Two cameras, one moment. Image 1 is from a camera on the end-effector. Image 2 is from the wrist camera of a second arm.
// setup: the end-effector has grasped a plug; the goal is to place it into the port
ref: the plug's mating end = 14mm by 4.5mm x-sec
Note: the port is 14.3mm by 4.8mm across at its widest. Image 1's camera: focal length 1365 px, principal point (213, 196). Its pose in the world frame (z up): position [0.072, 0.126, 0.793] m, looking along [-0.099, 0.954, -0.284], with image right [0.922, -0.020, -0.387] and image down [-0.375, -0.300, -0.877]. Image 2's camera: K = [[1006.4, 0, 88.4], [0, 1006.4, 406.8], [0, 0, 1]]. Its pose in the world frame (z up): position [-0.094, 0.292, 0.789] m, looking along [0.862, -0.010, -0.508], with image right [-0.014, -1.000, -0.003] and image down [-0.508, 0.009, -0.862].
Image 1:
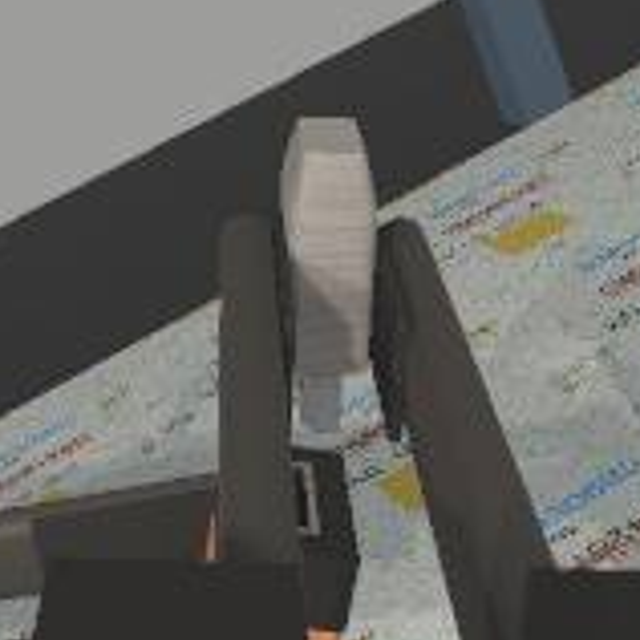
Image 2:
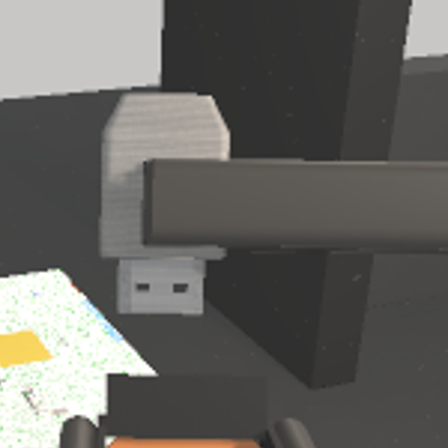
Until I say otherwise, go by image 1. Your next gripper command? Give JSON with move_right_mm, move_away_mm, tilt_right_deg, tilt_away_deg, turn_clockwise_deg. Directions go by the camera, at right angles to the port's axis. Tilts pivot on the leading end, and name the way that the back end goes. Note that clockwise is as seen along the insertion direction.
{"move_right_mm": -1.4, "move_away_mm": -4.0, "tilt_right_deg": 7, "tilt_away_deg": 1, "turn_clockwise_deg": 0}
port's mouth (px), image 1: (288, 494)
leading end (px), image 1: (316, 406)
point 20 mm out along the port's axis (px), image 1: (315, 347)
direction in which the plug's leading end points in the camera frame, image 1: [-0.02, 0.95, 0.33]
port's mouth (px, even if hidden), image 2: (182, 376)
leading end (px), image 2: (160, 313)
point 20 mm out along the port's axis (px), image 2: (184, 254)
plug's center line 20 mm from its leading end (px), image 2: (163, 190)
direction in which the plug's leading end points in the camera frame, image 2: [-0.02, 0.99, 0.11]
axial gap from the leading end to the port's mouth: 10.5 mm
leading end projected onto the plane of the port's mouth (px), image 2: (159, 376)
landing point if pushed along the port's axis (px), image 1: (302, 480)
